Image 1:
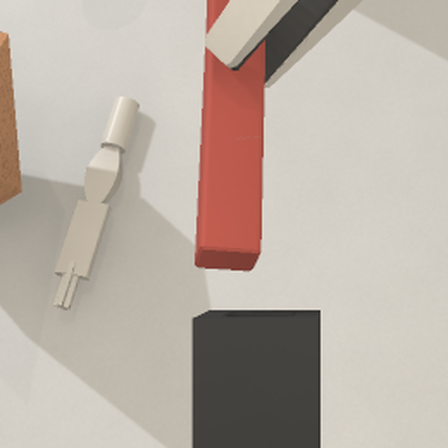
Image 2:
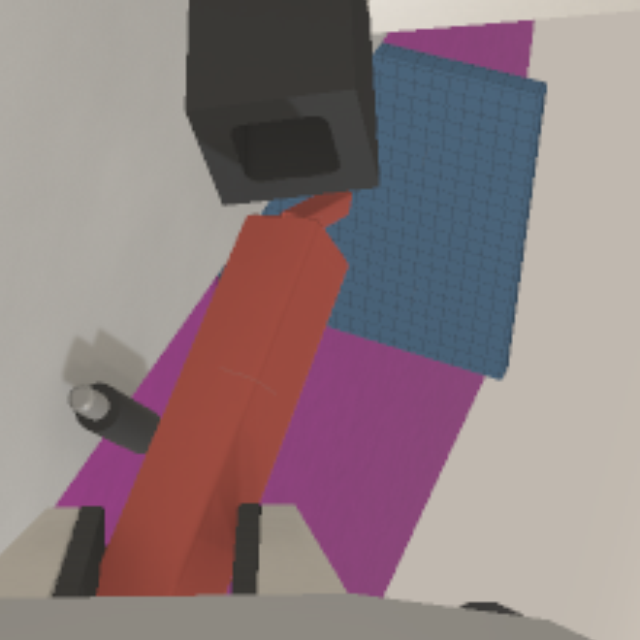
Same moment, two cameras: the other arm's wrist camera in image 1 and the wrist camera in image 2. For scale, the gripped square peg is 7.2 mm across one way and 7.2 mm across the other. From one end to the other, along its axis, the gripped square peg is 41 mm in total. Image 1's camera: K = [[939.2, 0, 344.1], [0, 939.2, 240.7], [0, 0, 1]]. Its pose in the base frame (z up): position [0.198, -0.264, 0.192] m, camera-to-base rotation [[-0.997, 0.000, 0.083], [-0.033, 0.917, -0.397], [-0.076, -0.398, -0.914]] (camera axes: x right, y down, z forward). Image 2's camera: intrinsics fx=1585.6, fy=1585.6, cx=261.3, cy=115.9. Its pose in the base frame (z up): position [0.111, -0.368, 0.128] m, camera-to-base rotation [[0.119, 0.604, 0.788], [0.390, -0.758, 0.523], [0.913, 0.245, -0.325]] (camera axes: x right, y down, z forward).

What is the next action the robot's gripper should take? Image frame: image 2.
Tilt the gripped square peg's rear end 20.3 degrees right and 4.5 degrees towards the camera, pivoting on its tip. Turn it 13.9 degrees clockwise, as seen from its rear end. Move the gripped square peg 0.9 mm left and 3.8 mm towards the camera. Then guide it straight in.
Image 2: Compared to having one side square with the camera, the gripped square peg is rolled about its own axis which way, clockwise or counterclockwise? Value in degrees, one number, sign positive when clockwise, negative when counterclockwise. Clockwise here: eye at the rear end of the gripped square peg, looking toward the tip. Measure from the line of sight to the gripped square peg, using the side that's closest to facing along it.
-35.3
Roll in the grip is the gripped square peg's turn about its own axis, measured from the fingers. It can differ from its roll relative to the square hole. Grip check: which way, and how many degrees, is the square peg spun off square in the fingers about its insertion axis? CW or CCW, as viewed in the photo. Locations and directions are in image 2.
CCW 24.5°
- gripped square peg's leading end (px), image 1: [227, 260]
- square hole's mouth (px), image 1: [260, 313]
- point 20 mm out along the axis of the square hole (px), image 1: [260, 145]
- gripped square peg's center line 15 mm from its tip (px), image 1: [231, 146]
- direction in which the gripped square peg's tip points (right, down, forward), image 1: [0.01, 0.93, -0.36]
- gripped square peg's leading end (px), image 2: [298, 238]
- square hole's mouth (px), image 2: [285, 150]
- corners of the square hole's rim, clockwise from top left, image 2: [227, 127], [325, 115], [341, 172], [248, 183]
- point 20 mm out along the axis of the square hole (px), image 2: [288, 362]
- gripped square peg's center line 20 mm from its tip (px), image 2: [212, 454]
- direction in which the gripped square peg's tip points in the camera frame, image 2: [0.34, -0.79, 0.50]
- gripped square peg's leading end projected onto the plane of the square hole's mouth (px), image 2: [297, 176]
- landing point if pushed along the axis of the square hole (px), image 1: [227, 314]
